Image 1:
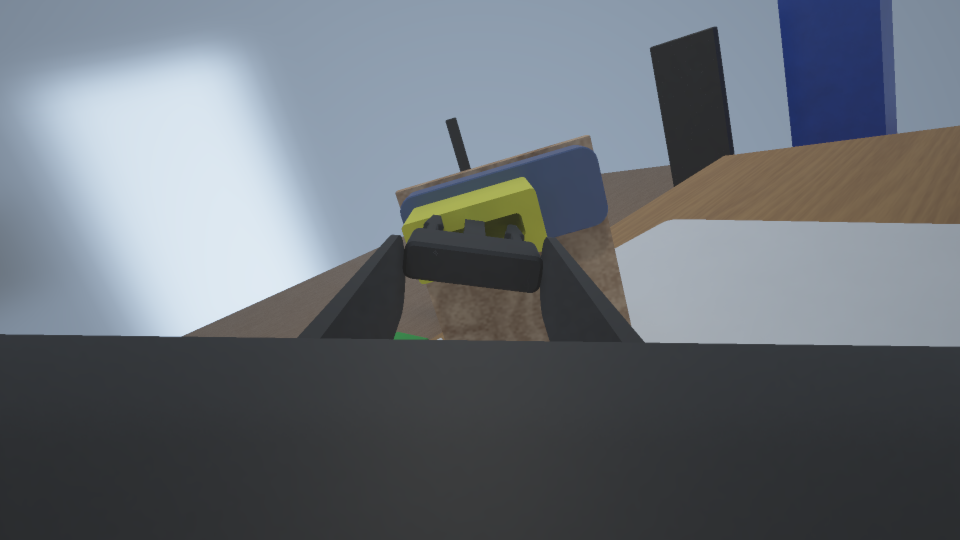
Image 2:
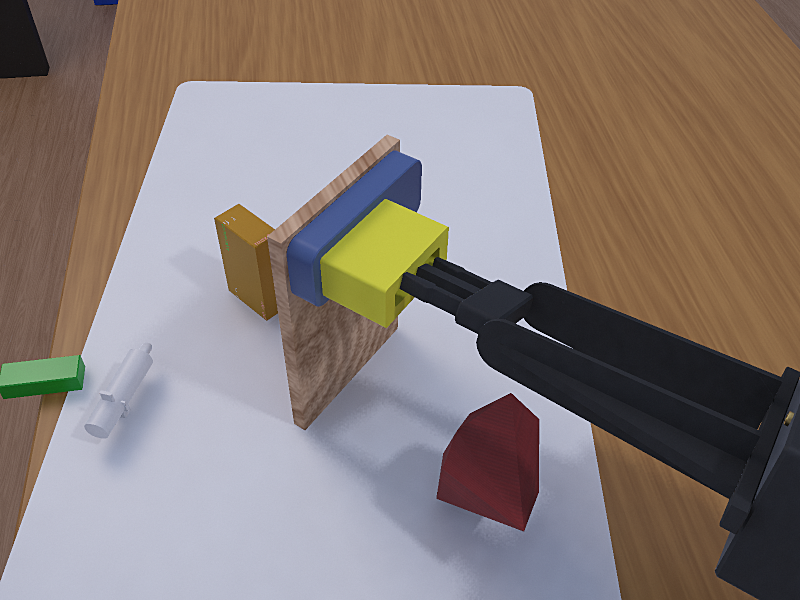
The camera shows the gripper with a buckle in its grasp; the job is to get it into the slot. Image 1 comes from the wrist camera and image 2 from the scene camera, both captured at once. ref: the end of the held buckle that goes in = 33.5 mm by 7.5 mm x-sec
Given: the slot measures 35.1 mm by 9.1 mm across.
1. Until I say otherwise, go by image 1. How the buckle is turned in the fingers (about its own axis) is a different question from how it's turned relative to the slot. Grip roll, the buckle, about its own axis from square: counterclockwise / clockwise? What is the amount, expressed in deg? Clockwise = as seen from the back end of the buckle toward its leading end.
7 degrees clockwise
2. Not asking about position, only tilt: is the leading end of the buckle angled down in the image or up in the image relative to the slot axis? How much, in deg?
0 degrees
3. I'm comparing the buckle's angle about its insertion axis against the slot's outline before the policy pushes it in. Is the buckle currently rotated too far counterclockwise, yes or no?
No.
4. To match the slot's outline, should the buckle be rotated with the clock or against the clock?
against
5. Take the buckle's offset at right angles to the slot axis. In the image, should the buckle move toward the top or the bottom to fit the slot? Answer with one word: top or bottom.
bottom
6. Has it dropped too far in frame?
No
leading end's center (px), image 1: [473, 230]
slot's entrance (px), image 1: [475, 237]
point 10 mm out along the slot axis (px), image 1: [476, 244]
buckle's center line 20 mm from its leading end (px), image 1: [473, 244]
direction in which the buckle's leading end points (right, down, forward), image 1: [-0.01, -0.30, 0.96]
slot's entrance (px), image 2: [417, 276]
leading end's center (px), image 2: [419, 272]
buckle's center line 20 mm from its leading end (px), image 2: [459, 291]
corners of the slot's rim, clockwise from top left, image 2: [439, 245], [439, 260], [394, 308], [394, 293]
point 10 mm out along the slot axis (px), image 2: [437, 286]
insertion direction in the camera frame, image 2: [-0.83, -0.41, 0.38]
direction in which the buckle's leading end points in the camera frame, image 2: [-0.83, -0.41, 0.38]
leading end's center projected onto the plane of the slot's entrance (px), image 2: [417, 271]
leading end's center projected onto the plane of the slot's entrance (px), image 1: [473, 229]
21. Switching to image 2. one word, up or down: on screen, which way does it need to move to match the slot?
down
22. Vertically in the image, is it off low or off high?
High
